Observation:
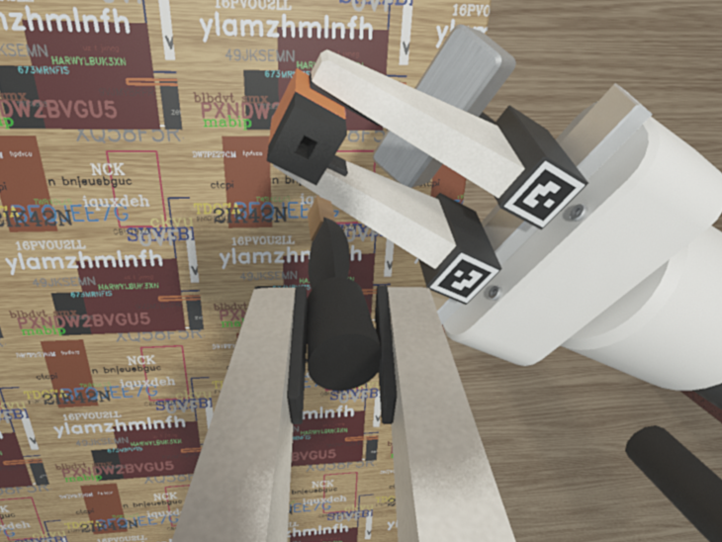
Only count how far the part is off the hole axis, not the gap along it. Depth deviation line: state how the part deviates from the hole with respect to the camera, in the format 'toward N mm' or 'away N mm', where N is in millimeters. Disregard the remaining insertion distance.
away 1.8 mm

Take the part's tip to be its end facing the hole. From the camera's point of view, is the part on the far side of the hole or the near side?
The far side

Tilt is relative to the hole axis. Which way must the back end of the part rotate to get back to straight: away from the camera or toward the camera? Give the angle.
Away from the camera, 4°

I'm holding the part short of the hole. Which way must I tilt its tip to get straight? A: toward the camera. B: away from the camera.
A

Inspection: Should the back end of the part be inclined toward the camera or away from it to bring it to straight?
The back end should be inclined 4° away from the camera.

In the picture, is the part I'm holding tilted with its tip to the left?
Yes

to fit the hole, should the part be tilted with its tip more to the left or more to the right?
right

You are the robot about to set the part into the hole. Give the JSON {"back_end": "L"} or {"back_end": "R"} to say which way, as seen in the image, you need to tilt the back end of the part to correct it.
{"back_end": "L"}

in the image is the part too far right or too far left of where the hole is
too far right

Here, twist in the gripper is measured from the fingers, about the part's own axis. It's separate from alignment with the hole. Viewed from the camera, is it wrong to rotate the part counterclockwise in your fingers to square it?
No

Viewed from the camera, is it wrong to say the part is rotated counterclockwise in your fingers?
Yes

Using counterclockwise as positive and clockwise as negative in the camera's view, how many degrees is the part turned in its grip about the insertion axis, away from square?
-27°
